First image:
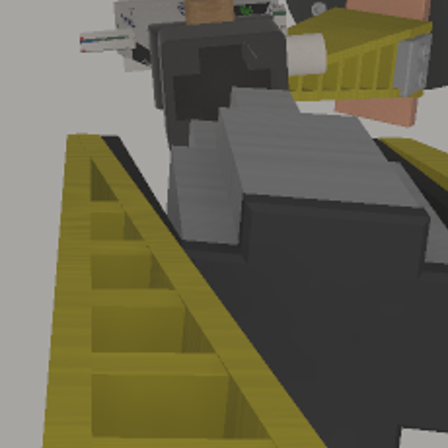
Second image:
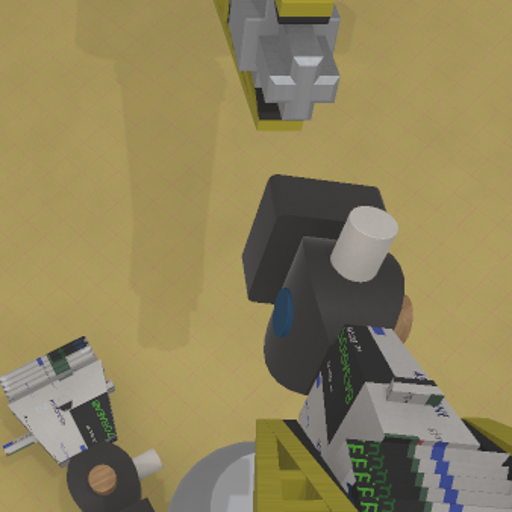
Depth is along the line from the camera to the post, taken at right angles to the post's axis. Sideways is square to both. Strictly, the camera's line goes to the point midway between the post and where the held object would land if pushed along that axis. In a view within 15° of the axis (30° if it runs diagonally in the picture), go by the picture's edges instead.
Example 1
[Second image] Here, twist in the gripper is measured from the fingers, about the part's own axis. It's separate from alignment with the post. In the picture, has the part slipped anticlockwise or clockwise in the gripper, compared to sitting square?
clockwise
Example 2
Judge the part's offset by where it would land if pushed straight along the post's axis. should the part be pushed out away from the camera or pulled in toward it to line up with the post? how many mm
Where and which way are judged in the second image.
pushed out away from the camera, 4.7 mm
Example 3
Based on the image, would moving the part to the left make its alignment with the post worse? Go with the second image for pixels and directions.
Yes
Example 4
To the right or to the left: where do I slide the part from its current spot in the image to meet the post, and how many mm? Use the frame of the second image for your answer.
To the right, 6.8 mm
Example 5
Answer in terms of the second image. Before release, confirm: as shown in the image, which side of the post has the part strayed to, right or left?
Left
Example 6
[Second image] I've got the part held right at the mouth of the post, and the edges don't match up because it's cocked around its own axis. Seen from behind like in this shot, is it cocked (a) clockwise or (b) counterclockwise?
a
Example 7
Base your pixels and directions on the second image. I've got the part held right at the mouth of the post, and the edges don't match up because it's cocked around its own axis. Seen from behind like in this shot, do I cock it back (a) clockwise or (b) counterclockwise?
b
